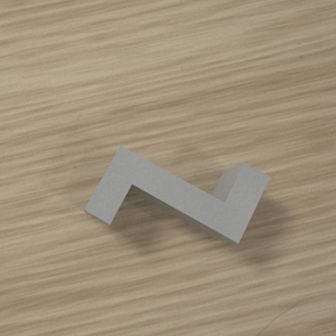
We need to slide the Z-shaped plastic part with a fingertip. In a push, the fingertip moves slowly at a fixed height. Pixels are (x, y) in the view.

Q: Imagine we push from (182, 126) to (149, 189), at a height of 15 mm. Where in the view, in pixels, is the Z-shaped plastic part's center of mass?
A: (171, 195)

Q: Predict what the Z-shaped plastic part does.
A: It slides, and turns counterclockwise by about 20° (seen from above).
